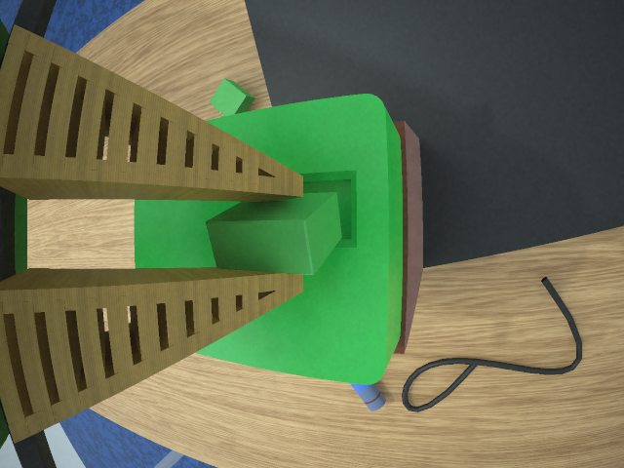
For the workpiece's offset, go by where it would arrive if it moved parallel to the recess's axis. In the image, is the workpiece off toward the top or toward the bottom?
Bottom
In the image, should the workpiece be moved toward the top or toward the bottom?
Top
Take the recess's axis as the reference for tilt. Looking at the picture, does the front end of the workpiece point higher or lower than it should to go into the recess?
higher
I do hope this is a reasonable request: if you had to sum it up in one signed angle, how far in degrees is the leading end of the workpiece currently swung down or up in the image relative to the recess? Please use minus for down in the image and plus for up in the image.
+20.7°
